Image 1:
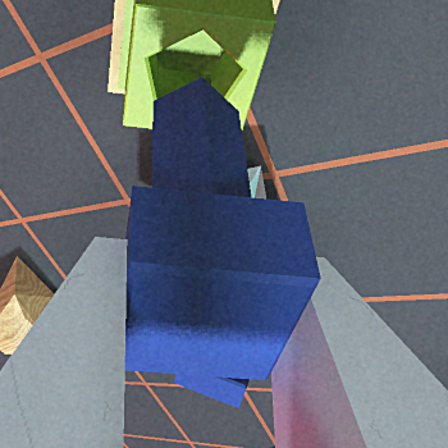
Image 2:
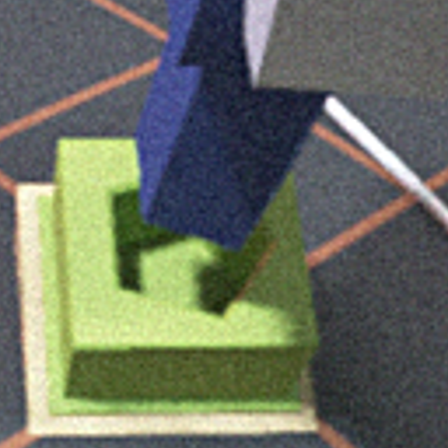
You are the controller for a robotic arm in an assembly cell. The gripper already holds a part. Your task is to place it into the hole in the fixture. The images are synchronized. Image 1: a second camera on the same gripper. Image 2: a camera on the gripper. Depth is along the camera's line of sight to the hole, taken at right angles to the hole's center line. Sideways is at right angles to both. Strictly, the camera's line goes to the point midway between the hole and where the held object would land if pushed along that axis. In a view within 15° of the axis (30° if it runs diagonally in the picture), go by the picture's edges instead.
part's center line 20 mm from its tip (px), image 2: (246, 87)
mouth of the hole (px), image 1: (193, 78)
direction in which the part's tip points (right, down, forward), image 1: [0.01, -0.78, 0.62]
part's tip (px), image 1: (193, 118)
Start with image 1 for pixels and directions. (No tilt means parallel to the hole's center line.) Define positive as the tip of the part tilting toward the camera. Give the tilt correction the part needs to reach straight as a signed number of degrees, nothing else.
4
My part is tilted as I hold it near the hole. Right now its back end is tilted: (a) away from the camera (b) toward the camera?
b
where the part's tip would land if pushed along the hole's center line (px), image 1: (191, 79)
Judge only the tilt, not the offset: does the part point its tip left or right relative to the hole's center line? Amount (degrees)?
left, 1°
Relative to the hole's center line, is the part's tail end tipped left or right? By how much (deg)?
right, 1°
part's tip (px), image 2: (204, 180)
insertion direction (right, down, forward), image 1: [0.02, -0.82, 0.57]
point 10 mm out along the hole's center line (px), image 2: (200, 200)
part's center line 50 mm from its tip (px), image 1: (204, 286)
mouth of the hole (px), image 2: (187, 237)
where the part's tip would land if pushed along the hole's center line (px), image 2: (185, 236)
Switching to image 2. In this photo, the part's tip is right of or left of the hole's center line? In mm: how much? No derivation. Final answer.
left, 0.3 mm
